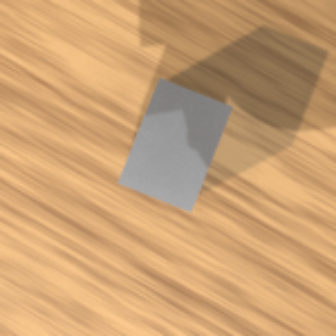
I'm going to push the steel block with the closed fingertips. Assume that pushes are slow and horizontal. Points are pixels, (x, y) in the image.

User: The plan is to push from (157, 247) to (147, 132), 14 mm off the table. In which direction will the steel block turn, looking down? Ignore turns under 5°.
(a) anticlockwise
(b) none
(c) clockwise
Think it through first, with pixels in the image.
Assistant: In the image, it goes mostly up.
The center of mass is at (174, 143).
The push's line passes left of the center of mass.
Pushing up, left of the center of mass, turns it clockwise.
Answer: c
